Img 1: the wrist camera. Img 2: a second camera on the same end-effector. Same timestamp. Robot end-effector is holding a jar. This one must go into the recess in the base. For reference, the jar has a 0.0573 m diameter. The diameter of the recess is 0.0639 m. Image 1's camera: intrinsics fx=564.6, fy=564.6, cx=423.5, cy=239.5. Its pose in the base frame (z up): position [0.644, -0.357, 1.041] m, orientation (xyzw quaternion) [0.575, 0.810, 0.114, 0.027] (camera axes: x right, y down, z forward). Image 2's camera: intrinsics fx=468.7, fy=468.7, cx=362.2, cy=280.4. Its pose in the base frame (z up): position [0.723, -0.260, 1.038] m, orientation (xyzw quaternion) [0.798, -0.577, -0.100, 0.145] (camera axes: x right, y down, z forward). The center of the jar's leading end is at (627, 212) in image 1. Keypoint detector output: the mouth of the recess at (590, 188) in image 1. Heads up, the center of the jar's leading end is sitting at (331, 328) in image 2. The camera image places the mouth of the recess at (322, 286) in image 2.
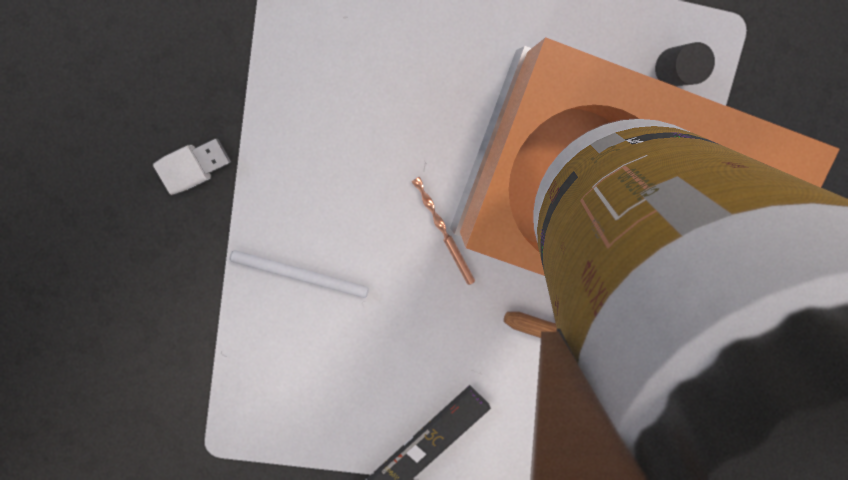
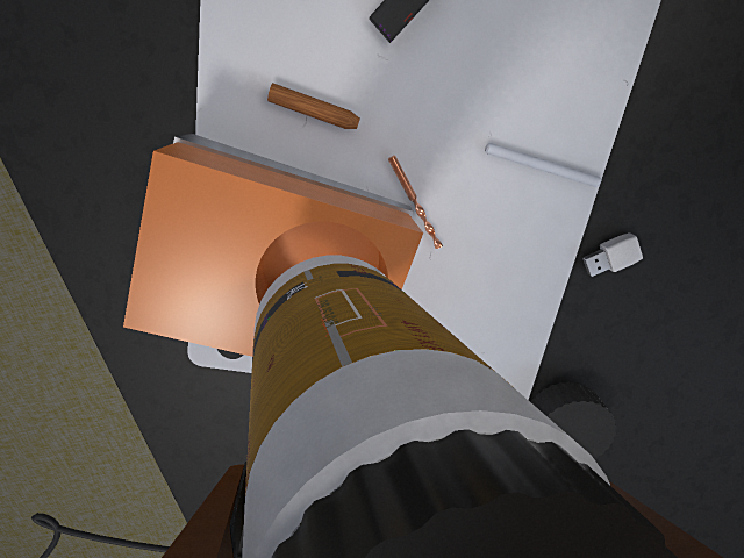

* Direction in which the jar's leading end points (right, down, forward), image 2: [-0.20, -0.23, 0.95]

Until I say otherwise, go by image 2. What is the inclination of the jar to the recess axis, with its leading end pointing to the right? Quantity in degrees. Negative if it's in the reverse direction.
-7

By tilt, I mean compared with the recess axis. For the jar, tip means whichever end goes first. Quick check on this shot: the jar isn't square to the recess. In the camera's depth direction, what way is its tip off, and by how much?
Away from the camera, 8°

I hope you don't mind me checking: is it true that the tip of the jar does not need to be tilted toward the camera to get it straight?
No

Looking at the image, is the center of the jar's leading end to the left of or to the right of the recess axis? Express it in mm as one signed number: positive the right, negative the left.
2.6

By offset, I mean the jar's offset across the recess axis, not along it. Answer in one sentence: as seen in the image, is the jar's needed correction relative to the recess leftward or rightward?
Its needed correction is leftward.
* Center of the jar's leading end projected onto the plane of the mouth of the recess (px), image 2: (327, 280)
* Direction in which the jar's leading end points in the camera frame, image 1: [0.11, -0.32, 0.94]

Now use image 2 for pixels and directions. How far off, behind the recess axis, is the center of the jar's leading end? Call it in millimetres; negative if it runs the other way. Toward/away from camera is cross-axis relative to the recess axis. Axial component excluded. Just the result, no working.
-2.9
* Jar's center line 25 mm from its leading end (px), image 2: (341, 352)
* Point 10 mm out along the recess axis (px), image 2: (323, 294)
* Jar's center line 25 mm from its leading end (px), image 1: (648, 238)
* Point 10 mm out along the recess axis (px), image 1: (597, 190)
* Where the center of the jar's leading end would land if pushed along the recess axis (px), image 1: (583, 195)
